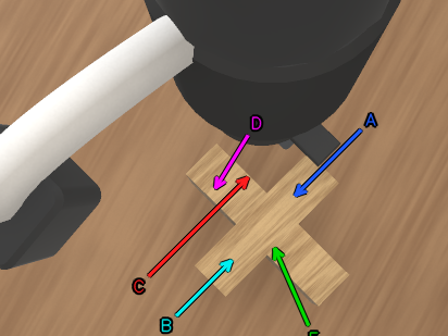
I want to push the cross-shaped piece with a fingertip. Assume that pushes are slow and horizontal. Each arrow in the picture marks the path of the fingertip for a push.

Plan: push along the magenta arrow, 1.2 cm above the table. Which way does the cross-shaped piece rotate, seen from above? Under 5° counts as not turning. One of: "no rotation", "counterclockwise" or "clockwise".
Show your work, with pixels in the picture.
The push goes from [247, 136] to [215, 187].
In the picture, it goes mostly down.
The center of mass is at [266, 226].
The push's line passes left of the center of mass.
Pushing down, left of the center of mass, turns it counterclockwise.
Answer: counterclockwise
